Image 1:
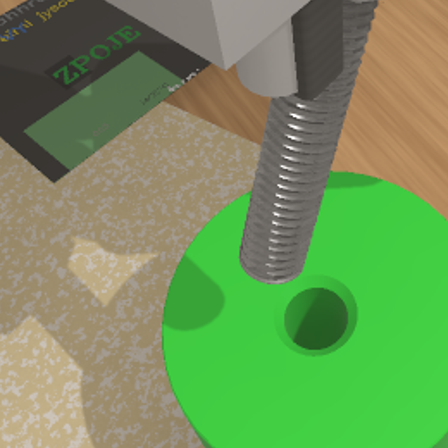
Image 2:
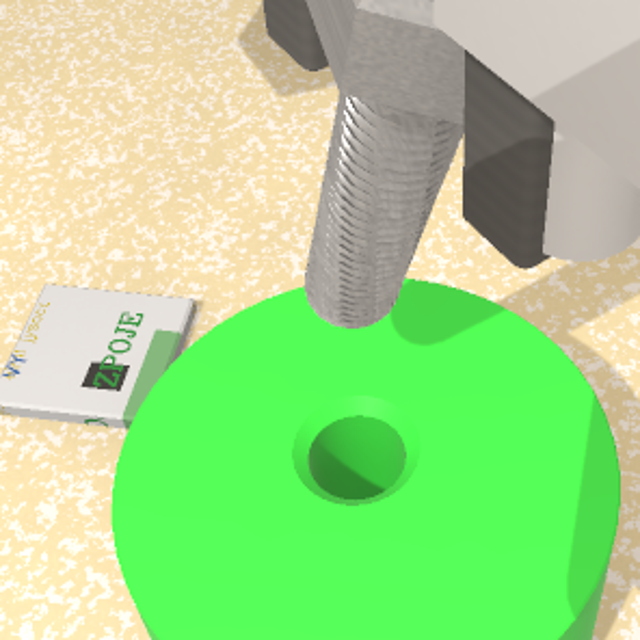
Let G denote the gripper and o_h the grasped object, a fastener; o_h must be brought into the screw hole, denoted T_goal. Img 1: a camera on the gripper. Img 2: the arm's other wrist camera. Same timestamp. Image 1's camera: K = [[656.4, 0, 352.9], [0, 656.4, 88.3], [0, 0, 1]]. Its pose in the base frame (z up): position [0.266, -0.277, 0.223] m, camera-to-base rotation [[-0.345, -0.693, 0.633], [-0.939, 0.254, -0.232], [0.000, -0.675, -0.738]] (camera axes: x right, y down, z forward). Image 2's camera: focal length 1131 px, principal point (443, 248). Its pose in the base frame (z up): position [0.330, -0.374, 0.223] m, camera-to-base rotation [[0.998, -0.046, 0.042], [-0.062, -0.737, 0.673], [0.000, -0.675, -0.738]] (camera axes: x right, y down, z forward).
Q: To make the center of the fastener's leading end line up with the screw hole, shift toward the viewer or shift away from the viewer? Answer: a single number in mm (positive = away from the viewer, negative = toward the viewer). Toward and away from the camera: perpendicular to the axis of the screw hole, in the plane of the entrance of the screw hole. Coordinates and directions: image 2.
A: -6.8

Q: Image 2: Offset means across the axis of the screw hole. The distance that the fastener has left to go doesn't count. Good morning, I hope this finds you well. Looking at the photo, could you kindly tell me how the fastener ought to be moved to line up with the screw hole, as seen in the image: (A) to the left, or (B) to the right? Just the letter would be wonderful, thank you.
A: A

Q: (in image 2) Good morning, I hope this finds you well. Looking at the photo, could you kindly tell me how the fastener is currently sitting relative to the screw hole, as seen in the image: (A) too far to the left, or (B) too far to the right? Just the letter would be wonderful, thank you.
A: B

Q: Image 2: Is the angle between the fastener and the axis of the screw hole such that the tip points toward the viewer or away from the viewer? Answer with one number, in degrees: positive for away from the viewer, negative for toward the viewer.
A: +19

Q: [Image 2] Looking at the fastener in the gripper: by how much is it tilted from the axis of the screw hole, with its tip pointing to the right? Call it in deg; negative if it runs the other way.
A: -8
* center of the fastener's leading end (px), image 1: (271, 259)
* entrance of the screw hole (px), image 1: (315, 313)
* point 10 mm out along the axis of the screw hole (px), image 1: (313, 292)
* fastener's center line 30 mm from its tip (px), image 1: (304, 125)
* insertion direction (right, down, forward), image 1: [0.00, 0.67, 0.74]
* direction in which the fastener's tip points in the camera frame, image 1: [-0.23, 0.83, 0.51]
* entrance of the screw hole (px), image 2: (356, 448)
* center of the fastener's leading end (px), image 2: (350, 286)
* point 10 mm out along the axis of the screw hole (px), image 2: (352, 406)
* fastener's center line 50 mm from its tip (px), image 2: (417, 60)
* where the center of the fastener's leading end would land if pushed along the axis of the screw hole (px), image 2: (362, 406)
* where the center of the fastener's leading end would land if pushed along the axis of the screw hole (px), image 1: (282, 320)

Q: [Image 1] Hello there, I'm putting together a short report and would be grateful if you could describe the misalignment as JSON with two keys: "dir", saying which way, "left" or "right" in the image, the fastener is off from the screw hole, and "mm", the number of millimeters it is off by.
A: {"dir": "left", "mm": 6.9}

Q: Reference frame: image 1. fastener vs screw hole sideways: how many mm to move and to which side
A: 6.9 mm, right
